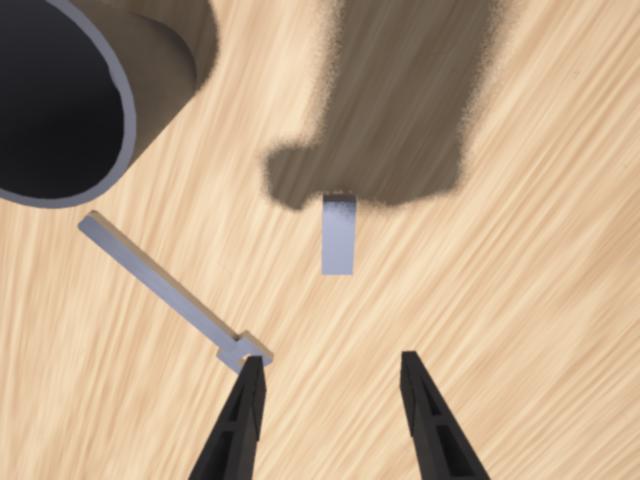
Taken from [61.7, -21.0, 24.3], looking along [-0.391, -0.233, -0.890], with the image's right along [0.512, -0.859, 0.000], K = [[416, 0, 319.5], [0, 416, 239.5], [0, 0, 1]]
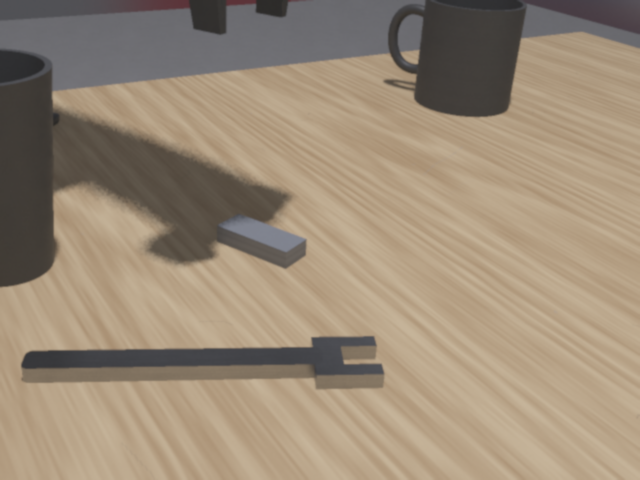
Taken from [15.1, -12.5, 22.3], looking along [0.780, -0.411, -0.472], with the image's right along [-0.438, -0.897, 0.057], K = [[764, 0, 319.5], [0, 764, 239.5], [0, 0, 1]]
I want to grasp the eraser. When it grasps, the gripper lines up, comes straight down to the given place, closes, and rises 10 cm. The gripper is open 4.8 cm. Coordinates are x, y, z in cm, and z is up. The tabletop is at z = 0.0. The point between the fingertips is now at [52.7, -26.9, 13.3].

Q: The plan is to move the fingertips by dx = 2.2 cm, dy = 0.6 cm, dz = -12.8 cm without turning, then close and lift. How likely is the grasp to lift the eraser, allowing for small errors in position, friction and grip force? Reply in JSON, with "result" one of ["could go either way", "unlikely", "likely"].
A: {"result": "could go either way"}
